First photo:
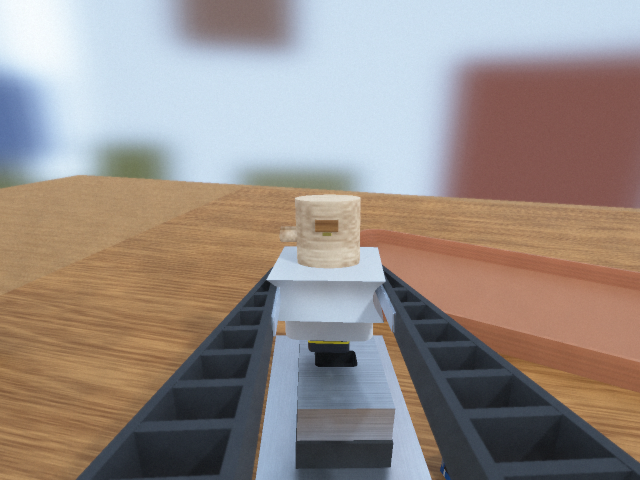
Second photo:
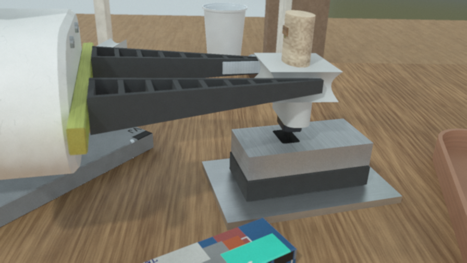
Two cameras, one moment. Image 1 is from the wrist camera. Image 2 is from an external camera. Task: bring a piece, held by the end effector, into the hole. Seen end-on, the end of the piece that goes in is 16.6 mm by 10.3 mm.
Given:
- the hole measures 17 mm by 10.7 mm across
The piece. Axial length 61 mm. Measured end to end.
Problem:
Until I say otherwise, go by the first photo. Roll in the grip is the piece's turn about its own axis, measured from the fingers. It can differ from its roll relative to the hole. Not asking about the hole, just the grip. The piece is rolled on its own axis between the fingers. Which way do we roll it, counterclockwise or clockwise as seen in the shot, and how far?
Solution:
Counterclockwise, 6°
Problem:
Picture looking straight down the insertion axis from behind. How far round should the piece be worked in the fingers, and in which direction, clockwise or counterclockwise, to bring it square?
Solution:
6° counterclockwise
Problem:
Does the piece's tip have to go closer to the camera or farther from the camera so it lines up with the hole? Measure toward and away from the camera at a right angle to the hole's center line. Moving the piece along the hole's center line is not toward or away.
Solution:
closer
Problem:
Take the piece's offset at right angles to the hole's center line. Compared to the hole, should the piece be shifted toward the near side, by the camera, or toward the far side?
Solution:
Toward the near side, 2.1 mm.
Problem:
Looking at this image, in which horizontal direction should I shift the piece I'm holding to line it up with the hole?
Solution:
To the right.
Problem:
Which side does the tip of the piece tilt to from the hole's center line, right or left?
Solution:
right
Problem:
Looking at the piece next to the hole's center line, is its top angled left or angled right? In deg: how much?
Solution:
2° left
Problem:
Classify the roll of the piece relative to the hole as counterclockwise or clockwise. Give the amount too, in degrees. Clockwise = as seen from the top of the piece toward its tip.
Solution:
6° clockwise
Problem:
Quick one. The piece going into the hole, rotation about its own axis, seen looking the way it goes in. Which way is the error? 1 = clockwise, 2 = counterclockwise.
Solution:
1
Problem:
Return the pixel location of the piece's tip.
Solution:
x=329, y=345
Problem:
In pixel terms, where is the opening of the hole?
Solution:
x=335, y=358
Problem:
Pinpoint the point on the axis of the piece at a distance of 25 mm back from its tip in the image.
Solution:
x=328, y=289
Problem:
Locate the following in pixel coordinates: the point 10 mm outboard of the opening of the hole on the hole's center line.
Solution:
x=336, y=337
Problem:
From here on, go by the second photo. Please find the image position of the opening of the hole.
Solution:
x=286, y=136
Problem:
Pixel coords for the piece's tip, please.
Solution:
x=288, y=126
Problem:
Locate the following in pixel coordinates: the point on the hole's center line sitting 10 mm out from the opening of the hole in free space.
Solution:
x=287, y=119
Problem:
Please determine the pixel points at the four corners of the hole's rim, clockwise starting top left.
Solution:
x=271, y=130, x=289, y=128, x=301, y=142, x=282, y=144
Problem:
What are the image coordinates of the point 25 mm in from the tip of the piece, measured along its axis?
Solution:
x=293, y=83
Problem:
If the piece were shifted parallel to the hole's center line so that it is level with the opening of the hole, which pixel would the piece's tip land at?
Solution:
x=288, y=133
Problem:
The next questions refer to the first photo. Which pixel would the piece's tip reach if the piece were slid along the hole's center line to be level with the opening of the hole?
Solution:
x=329, y=354
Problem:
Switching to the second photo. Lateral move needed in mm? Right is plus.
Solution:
-1.1 mm
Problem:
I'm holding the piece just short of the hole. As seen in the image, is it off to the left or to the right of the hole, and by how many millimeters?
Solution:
To the right, 1.1 mm
